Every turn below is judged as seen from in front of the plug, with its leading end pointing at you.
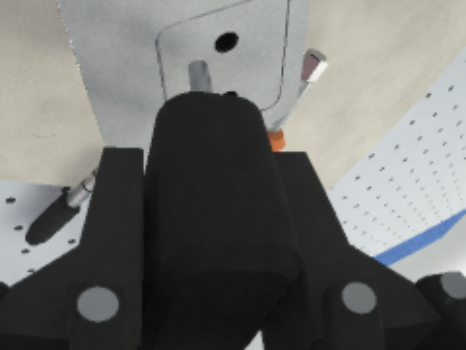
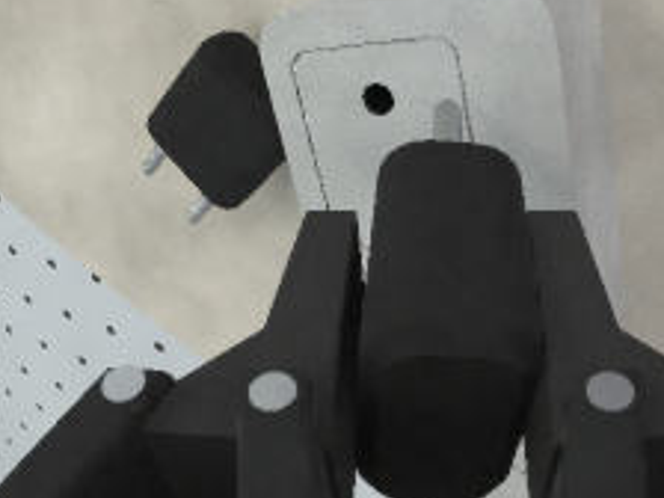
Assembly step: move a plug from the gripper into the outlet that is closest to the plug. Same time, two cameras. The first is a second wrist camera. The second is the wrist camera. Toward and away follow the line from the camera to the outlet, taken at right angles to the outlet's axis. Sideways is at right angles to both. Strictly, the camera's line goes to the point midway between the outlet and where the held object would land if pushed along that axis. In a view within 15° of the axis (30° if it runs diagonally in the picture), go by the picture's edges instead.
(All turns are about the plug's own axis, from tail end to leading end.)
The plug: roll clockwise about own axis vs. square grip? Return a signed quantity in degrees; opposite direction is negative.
-5.6
